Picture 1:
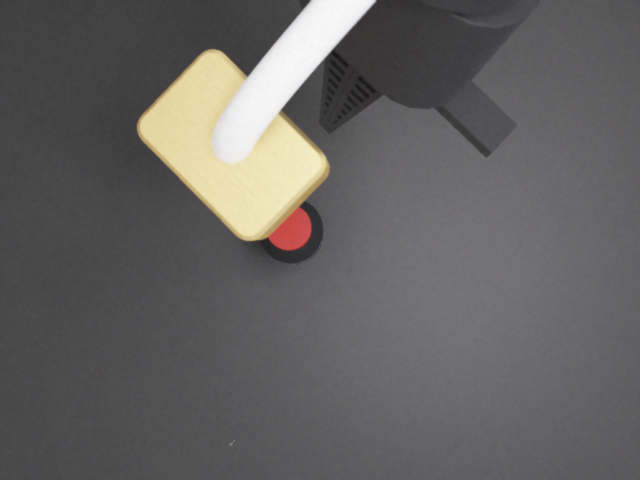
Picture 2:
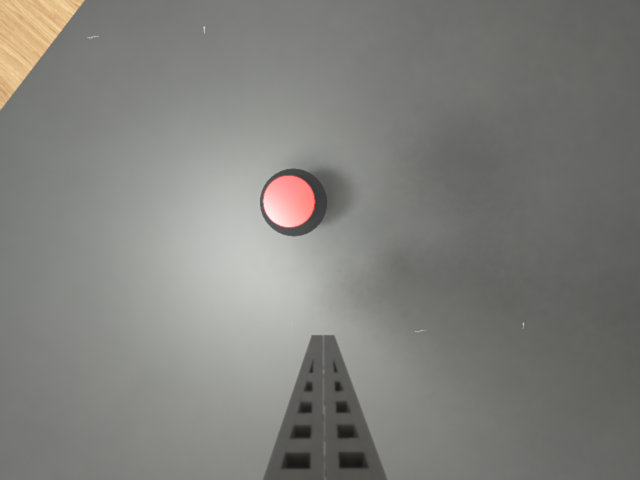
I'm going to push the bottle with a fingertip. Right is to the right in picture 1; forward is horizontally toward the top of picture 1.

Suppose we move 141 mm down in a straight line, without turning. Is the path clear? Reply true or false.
true
